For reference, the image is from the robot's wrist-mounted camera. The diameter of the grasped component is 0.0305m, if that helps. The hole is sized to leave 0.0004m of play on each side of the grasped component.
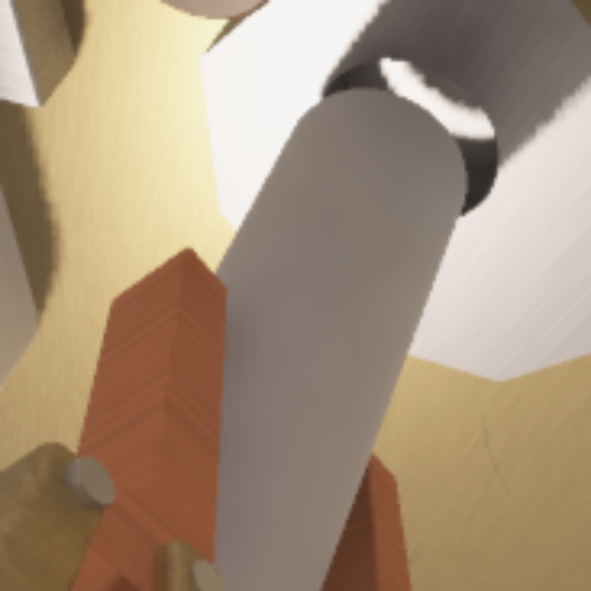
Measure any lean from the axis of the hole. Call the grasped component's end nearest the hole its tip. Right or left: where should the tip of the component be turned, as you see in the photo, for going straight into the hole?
right
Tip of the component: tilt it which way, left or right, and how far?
3.3° to the right
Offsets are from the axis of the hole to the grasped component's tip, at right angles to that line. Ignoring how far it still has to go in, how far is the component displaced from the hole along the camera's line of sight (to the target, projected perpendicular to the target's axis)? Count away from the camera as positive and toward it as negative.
+3.5 mm
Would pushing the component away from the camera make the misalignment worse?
Yes
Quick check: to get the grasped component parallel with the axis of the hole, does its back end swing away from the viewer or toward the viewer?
away
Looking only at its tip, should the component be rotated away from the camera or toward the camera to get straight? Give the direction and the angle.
Toward the camera, 11.2°
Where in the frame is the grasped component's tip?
[373, 177]
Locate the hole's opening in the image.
[406, 146]
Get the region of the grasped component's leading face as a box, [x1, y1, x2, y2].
[284, 89, 465, 256]
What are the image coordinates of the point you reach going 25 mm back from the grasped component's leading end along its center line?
[331, 270]
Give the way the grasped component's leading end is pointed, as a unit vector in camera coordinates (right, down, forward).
[0.33, -0.76, 0.56]
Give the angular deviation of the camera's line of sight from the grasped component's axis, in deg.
35.5°
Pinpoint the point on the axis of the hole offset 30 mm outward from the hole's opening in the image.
[332, 276]
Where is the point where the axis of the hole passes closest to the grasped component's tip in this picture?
[392, 170]
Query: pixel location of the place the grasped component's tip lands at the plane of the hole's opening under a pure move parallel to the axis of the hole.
[386, 154]
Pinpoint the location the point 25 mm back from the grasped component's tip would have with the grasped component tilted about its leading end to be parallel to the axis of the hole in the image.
[311, 286]
